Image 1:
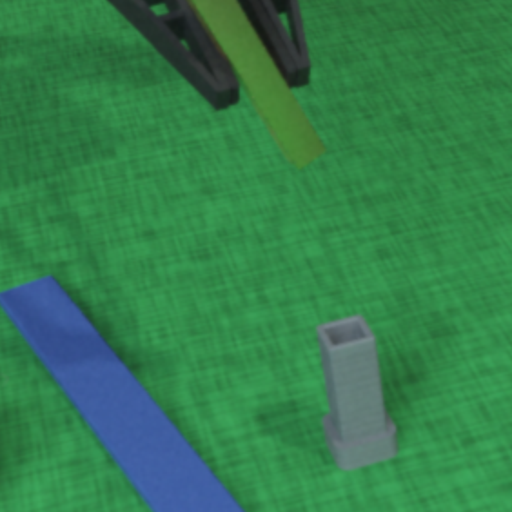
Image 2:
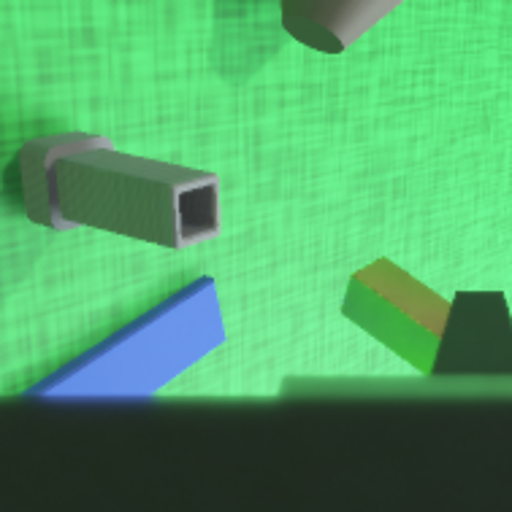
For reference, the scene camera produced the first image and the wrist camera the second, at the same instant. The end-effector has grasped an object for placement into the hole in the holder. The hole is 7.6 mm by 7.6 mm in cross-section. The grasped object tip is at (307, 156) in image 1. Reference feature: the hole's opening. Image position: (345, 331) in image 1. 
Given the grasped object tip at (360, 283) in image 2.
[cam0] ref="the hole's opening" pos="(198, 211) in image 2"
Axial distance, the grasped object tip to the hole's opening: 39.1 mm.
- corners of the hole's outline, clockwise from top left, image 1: (324, 326), (356, 318), (366, 335), (334, 344)
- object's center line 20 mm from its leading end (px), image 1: (261, 80)
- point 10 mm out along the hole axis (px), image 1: (339, 293)
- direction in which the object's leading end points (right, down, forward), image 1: [0.37, 0.67, 0.65]
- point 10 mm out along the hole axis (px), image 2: (246, 223)
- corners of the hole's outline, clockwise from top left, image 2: (180, 193), (213, 184), (215, 228), (183, 239)
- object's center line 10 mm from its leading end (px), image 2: (415, 322)
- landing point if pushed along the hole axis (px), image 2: (153, 228)
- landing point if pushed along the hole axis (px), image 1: (330, 309)

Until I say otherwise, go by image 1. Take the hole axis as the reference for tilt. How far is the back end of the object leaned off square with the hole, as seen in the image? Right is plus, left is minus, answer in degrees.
-20°

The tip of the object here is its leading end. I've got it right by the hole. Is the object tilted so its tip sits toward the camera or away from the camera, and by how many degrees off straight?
Tip away from the camera, 3°

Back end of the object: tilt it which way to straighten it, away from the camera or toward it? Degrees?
Away from the camera, 3°

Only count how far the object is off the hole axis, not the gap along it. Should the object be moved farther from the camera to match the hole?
No

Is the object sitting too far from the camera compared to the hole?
Yes

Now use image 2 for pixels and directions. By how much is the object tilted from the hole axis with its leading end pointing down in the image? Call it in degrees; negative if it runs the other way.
-19

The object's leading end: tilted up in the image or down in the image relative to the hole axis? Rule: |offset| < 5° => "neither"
up

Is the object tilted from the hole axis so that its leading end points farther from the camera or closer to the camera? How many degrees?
7° closer
